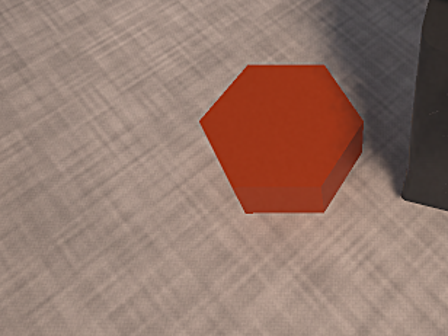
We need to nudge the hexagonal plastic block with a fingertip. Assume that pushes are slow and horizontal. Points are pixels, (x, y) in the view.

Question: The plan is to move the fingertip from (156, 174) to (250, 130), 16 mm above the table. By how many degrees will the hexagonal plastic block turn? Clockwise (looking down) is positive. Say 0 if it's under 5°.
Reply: 27
